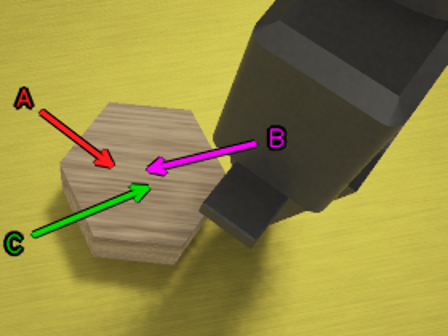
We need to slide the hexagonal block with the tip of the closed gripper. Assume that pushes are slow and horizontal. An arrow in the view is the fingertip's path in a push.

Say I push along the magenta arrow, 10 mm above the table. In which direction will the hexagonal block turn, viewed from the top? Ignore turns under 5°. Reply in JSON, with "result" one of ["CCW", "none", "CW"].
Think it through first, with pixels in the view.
The push goes from [254, 143] to [150, 169].
In the view, it goes mostly left.
The center of mass is at [141, 183].
The push's line passes above the center of mass.
Pushing left, above the center of mass, turns it counterclockwise.
Answer: {"result": "CCW"}
